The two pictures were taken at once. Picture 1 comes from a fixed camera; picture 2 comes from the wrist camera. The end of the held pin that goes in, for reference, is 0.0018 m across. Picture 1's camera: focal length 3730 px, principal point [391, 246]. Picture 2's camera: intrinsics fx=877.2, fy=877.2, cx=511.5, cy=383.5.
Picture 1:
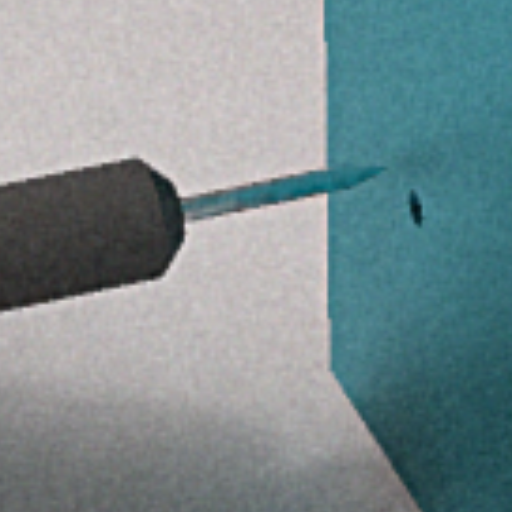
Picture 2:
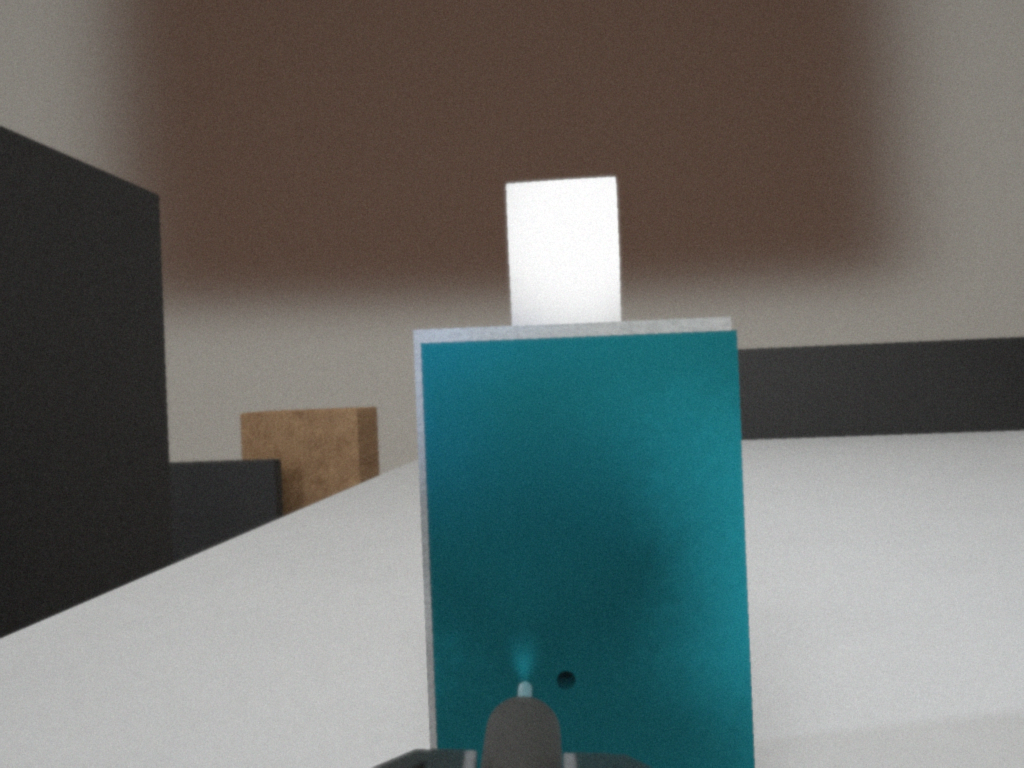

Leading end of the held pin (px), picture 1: [384, 168]
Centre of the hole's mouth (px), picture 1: [415, 208]
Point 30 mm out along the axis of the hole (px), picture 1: [9, 297]
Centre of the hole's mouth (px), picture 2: [566, 680]
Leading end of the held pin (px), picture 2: [525, 681]
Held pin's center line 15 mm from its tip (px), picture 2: [523, 723]
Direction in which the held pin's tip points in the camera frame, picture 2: [0.03, 0.00, 1.00]
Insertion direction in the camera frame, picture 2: [0.02, 0.00, 1.00]
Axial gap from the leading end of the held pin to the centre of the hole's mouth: 0.2 mm
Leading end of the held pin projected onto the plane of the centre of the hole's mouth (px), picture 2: [525, 681]
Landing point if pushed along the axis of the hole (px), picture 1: [386, 168]

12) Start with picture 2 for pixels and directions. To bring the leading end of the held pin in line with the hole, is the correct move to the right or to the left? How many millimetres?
Right, 5.6 mm

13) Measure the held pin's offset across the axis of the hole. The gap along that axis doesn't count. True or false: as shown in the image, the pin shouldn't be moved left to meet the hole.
True

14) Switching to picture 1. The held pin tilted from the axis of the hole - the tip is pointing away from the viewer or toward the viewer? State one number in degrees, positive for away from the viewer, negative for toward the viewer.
-1
